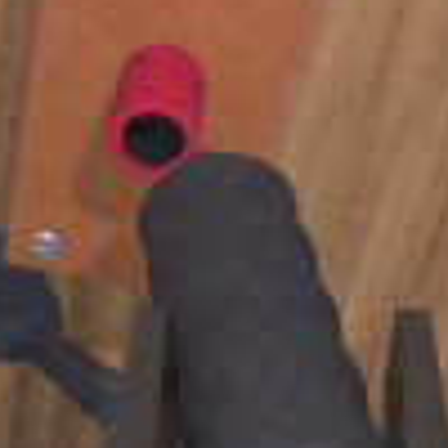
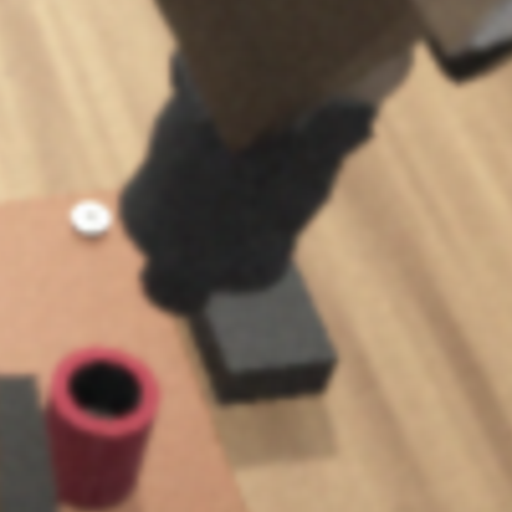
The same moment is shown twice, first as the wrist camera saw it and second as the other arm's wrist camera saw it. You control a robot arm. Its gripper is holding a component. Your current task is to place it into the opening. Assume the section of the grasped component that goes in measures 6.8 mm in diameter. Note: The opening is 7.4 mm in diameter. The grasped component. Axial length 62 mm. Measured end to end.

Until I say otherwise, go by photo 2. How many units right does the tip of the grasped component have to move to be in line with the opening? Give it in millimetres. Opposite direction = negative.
-3.6

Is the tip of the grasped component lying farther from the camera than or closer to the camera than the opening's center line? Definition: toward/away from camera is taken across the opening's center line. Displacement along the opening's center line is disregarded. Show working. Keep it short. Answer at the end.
Photo 2: tip at (170, 294), opening at (105, 389)
Photo 1: tip at (204, 173), opening at (152, 140)
Let g be the gap along the axis, d the offset away from photo 2's camera, and s the offset to the right in photo 2
s ≈ 3.6 mm
In photo 2 it looks 9.9 mm out along the axis: 0.62 g + 0.79 d - 0.01 s = 9.9
In photo 1 it looks 2.5 mm out along the axis: 0.56 g - 0.73 d + 0.4 s = 2.5
Solving: g = 9.0 mm, d = 5.5 mm
So: Farther

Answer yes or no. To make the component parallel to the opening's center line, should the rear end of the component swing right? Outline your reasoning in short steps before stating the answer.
Tip at (170, 294)
10 mm back along its center line: (211, 216)
If it were straight, that would be at (189, 220)
The difference has a component of 20.1 px right
At about 11.68 px/mm, that's 20.1 / 11.68 = 1.7 mm
Its rear end leans asin(1.7 / 10) = 10° that way, so its tip points left
So: No

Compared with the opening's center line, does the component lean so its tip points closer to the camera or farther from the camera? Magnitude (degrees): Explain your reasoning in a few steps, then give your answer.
If it were straight, the component would be seen about 42° from end-on
It's seen about 51° from end-on
Its rear end leans 51 - 42 = 9° farther from the camera, so its tip points closer to the camera
So: Closer, 9°

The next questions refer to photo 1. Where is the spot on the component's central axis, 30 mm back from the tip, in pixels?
(260, 370)

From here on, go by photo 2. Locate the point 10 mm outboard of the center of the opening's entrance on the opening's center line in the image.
(121, 322)

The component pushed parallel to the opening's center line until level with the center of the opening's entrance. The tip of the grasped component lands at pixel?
(154, 355)

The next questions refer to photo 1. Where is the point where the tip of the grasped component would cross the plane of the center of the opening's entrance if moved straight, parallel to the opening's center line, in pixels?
(209, 126)

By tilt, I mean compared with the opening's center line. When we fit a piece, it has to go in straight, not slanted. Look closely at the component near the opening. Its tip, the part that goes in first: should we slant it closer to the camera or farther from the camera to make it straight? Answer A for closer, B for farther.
A

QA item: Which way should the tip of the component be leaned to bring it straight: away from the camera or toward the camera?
The tip should be leaned 2° toward the camera.
